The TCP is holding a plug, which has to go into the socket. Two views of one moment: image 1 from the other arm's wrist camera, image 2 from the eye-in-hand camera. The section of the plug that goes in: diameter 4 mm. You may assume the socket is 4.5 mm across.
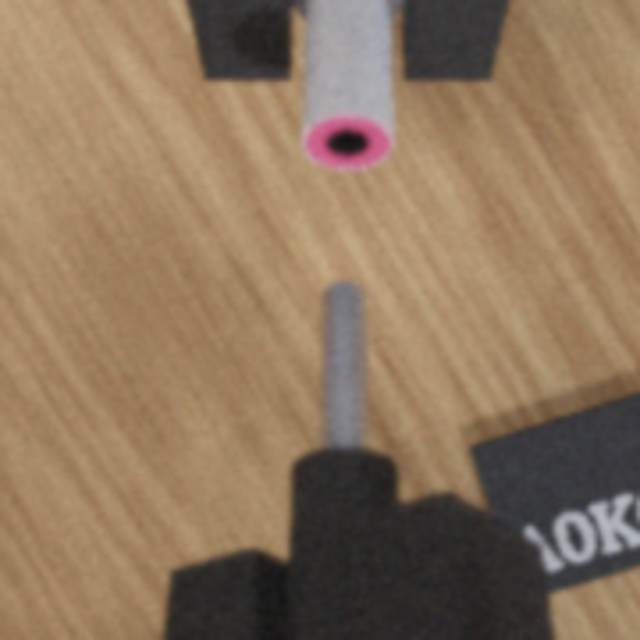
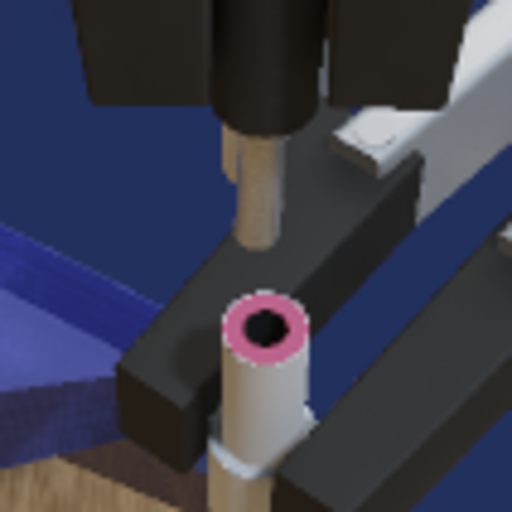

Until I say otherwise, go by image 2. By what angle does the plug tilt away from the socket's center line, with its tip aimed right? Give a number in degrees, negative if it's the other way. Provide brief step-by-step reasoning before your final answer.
Tip at (257, 236)
20 mm back along its center line: (265, 80)
If it were straight, that would be at (260, 83)
The difference has a component of 4.7 px right
At about 12.44 px/mm, that's 4.7 / 12.44 = 0.4 mm
Its back end leans asin(0.4 / 20) = 1° that way, so its tip points left
Final answer: -1
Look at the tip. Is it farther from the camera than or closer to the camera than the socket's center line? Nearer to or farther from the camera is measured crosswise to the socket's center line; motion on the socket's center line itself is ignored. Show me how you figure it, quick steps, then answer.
Image 2: tip at (257, 236), socket at (265, 328)
Image 1: tip at (344, 289), socket at (347, 142)
Let g be the gap along the axis, d the offset away from image 2's camera, and s the offset to the right in image 2
s ≈ -1.0 mm
In image 2 it looks 8.2 mm out along the axis: 0.57 g + 0.82 d = 8.2
In image 1 it looks 13.0 mm out along the axis: 0.78 g - 0.5 d - 0.37 s = 13.0
Solving: g = 15.6 mm, d = -0.9 mm
Final answer: closer
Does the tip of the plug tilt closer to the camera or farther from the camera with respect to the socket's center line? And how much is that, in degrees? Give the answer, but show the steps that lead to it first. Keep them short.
If it were straight, the plug would be seen about 38° from end-on
It's seen about 39° from end-on
Its back end leans 39 - 38 = 1° farther from the camera, so its tip points closer to the camera
Final answer: closer, 1 degree
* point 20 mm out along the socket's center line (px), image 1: (347, 323)
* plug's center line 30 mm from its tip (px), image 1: (344, 611)
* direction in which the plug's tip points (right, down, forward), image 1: [0.00, -0.82, 0.57]
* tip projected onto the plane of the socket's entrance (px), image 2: (254, 335)
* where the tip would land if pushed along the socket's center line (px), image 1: (344, 151)
